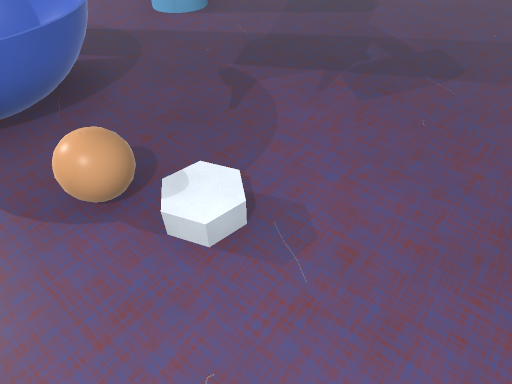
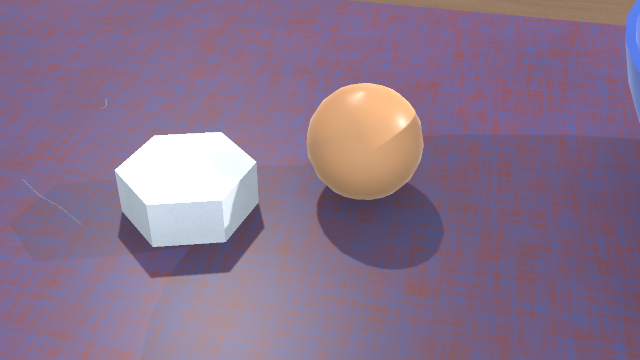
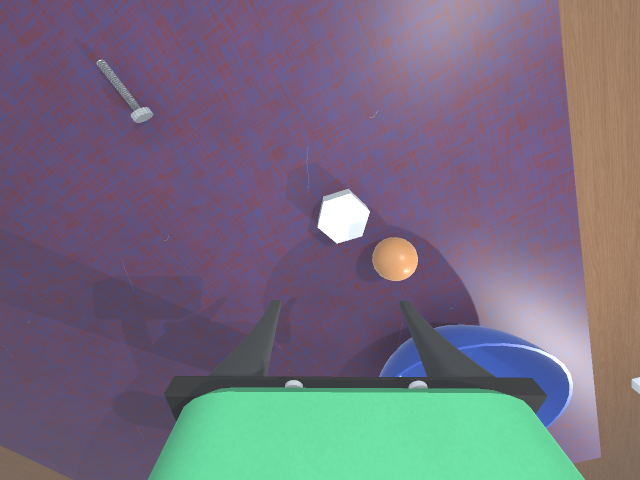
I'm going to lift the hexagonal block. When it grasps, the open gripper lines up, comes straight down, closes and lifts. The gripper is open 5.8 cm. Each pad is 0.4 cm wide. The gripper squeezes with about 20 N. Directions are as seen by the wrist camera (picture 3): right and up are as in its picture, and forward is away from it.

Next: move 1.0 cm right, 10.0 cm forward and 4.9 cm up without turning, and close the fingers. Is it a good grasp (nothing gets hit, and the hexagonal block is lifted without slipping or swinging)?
Yes

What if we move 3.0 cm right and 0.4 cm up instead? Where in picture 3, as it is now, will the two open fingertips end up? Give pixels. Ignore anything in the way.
(343, 294) and (461, 294)

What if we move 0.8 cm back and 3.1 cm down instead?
(277, 376) and (405, 377)

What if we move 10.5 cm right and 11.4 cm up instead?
(496, 69) and (614, 69)

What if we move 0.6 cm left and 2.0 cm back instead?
(257, 316) and (401, 317)

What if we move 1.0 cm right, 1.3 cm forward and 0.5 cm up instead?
(302, 288) and (409, 288)

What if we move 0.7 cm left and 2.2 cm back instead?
(253, 317) and (400, 318)

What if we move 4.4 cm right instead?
(370, 302) and (489, 303)

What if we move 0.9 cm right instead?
(299, 302) and (418, 303)
